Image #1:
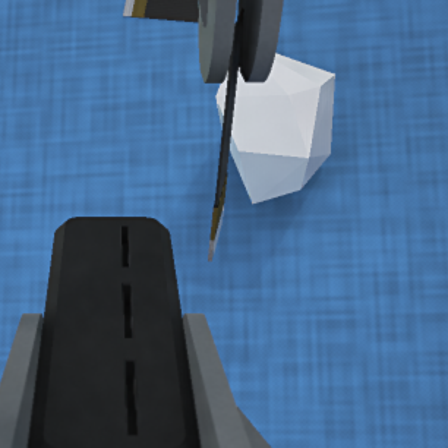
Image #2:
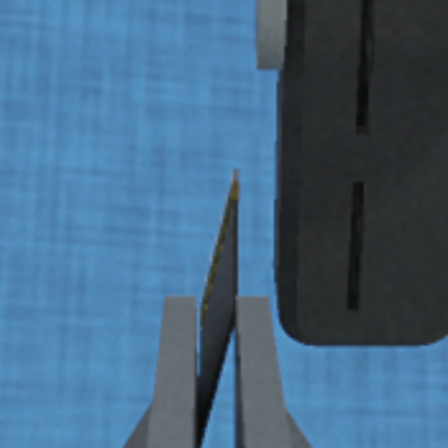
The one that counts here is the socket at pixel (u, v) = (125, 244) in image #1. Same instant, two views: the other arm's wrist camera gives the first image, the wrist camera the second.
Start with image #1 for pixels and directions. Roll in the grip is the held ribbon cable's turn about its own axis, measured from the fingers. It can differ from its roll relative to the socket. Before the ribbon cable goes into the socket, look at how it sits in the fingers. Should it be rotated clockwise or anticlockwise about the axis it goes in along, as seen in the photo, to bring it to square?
It should be rotated anticlockwise.

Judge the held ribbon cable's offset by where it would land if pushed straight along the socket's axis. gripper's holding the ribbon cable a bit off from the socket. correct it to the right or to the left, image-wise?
to the left

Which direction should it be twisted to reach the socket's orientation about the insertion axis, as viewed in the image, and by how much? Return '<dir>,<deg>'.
counterclockwise,13.2

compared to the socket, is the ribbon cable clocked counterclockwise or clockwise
clockwise

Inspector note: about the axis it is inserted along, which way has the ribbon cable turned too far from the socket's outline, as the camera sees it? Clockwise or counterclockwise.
clockwise

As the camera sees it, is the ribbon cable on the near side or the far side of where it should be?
the near side
